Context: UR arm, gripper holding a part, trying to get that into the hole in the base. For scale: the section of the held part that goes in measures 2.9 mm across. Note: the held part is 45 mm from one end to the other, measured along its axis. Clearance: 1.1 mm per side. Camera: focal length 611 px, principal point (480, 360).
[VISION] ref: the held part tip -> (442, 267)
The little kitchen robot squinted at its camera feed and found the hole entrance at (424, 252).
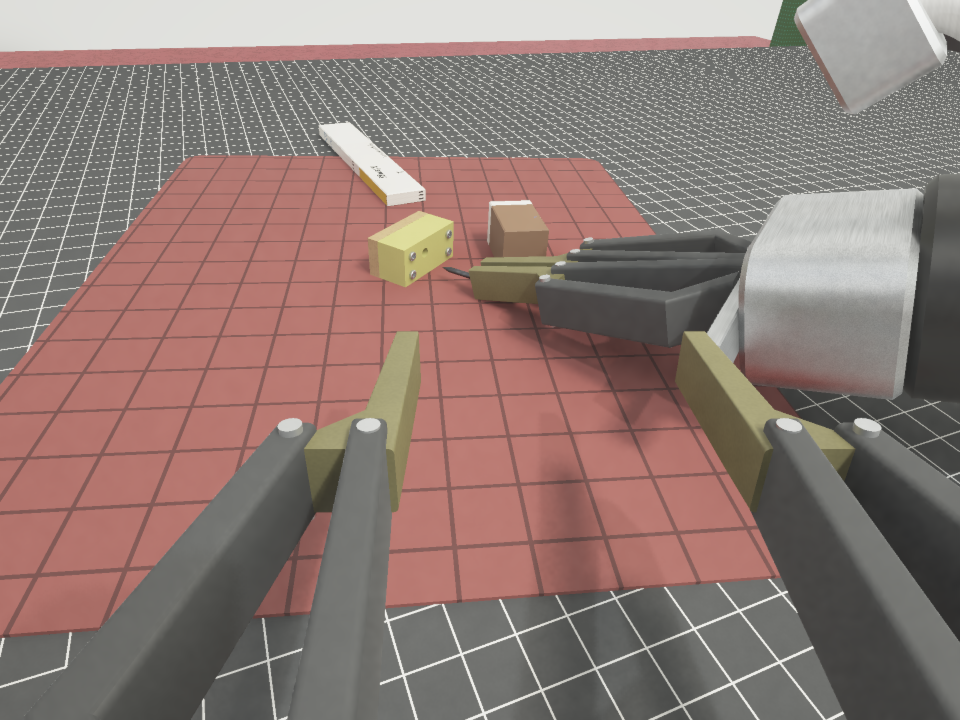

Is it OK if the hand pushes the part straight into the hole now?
No. Swing the part's back end 2° closer to the camera, pivoting on its tip. Move the part 4.0 mm up in the image and 2.8 mm closer to the camera. Then guide it straight in.
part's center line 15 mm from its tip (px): (467, 275)
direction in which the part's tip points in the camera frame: [-0.87, -0.32, 0.37]
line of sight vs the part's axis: 62°
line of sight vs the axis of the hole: 58°
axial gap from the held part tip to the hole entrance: 10.8 mm
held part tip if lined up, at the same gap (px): (442, 258)
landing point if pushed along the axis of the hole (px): (425, 261)
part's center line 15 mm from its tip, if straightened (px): (467, 275)
